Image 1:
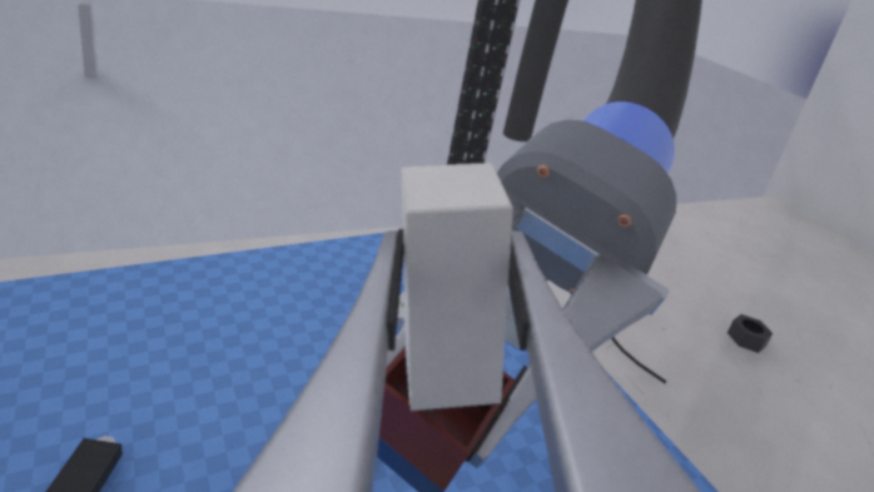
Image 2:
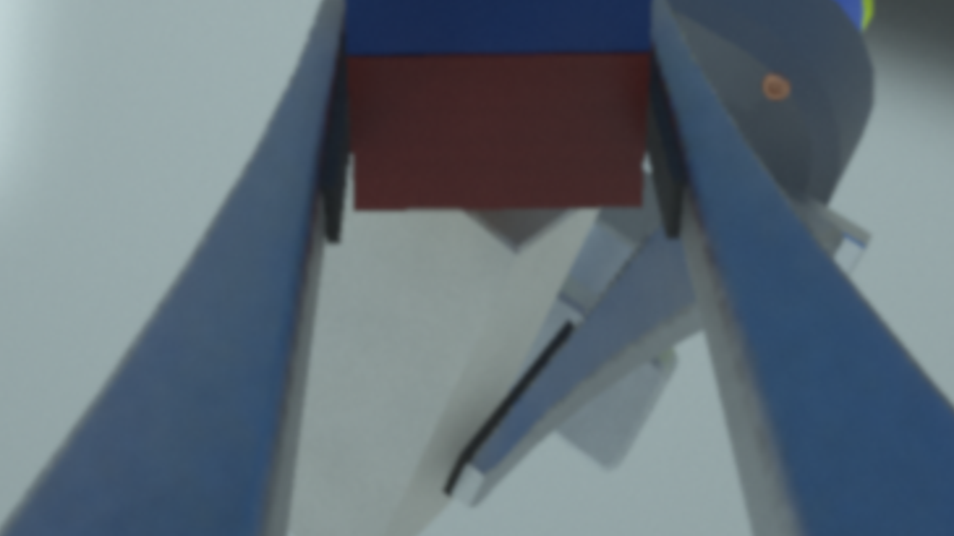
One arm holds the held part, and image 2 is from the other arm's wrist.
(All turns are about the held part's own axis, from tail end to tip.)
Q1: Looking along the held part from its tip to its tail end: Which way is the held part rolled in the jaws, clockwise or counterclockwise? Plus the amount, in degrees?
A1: Clockwise, 6 degrees
